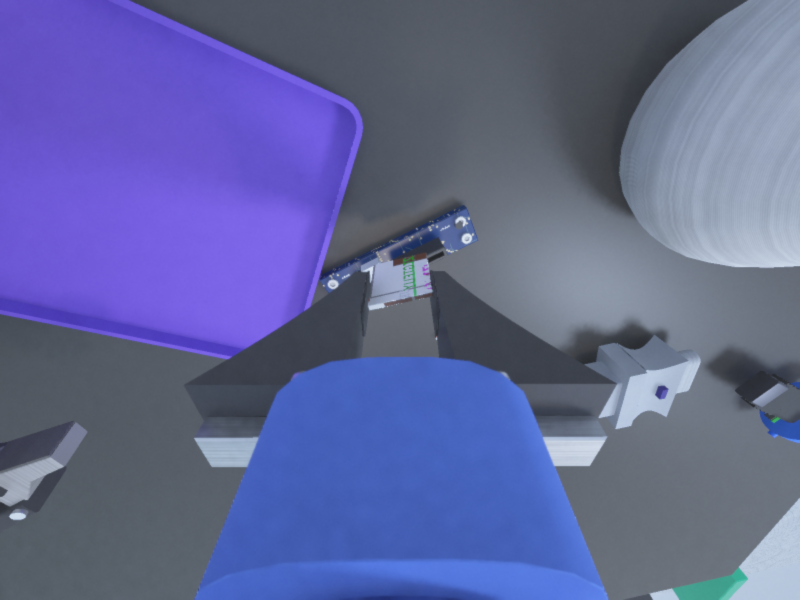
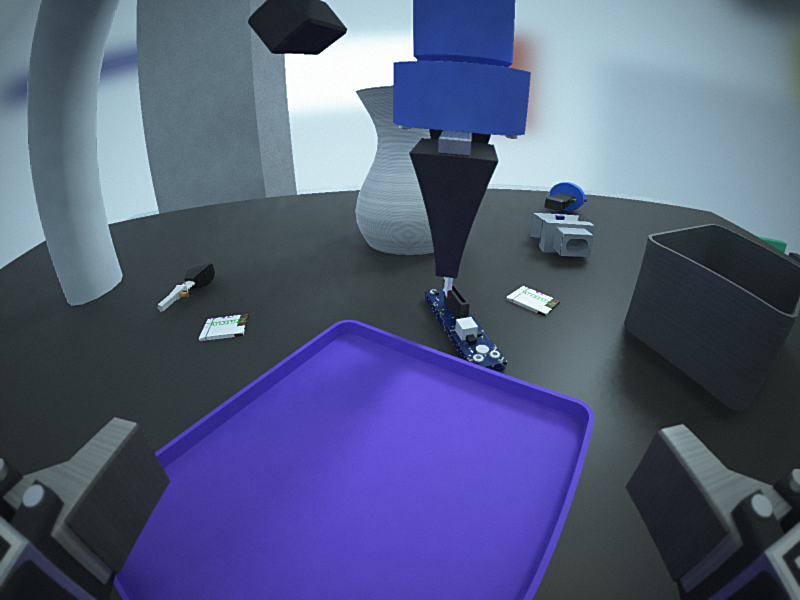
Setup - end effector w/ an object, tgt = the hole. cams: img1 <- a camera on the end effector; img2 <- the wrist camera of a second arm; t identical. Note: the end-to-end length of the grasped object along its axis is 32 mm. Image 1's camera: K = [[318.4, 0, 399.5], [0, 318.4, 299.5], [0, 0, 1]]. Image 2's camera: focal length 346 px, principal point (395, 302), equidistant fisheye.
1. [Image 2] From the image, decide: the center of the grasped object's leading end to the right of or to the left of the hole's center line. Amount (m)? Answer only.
left, 0.007 m
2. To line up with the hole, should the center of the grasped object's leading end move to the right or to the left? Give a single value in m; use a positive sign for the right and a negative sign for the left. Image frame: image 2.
+0.007
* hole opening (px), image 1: (420, 264)
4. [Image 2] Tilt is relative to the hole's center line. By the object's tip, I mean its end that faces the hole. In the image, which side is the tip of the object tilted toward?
Left
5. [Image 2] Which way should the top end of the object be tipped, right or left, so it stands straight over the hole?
It should be tipped left.
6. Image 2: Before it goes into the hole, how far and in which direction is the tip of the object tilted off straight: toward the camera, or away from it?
6.5° away from the camera
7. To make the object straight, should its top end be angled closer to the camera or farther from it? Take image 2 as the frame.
It should be angled farther from the camera.
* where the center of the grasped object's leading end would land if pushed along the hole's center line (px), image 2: (444, 300)
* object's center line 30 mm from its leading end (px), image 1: (400, 298)
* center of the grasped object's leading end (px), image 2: (445, 286)
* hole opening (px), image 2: (456, 292)
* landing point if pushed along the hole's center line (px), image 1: (397, 252)
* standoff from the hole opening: 0.009 m
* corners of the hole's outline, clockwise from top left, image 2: (447, 283), (451, 283), (466, 302), (462, 302)
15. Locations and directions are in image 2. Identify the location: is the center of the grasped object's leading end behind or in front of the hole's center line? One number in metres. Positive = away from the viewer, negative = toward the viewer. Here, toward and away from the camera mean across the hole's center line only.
-0.011
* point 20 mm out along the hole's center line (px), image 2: (458, 261)
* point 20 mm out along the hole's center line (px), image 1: (428, 283)
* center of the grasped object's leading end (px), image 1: (400, 260)
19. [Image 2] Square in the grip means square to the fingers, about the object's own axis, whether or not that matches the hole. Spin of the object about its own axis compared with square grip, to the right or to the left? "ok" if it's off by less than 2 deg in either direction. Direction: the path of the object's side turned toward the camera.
right
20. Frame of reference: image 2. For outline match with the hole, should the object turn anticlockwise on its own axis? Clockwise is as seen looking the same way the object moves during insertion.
yes
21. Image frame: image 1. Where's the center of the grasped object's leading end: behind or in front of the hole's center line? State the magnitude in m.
in front, 0.010 m
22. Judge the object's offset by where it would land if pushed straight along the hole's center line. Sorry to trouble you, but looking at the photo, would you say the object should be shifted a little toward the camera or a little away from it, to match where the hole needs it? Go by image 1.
away
